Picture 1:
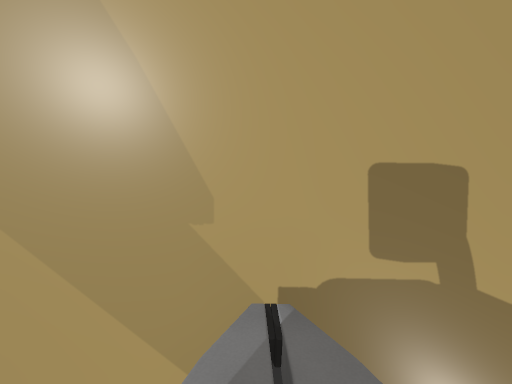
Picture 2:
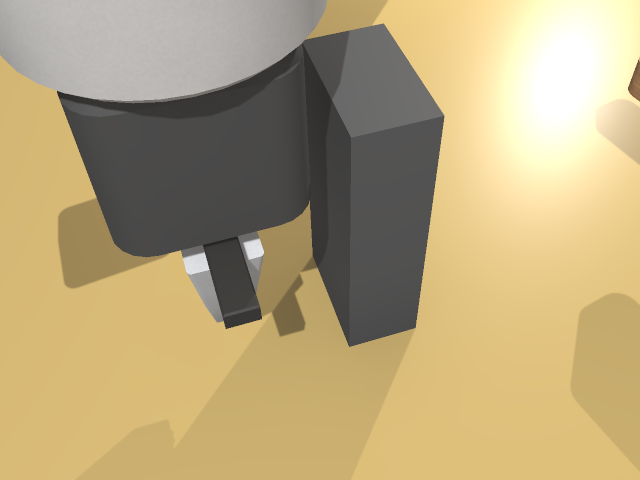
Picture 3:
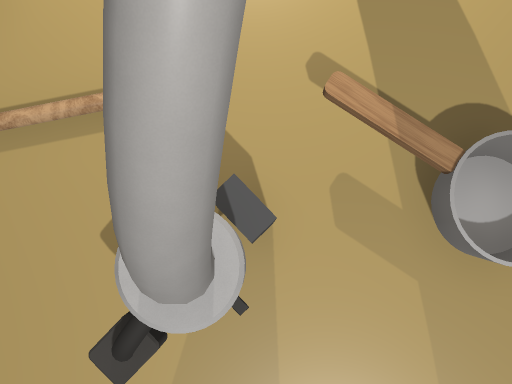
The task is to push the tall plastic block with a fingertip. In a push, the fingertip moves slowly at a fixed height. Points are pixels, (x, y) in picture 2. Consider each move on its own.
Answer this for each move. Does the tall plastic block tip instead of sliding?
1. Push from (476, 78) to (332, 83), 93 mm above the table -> Yes.
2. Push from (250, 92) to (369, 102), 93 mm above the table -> Yes.
